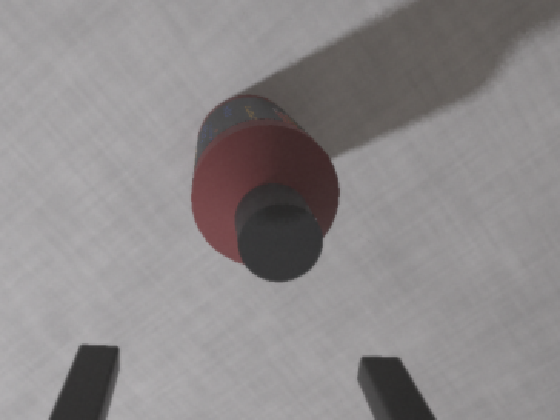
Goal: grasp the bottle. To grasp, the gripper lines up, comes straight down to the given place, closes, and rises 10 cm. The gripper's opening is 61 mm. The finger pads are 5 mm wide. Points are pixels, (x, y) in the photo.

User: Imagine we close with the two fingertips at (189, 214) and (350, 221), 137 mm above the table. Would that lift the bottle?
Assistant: Yes
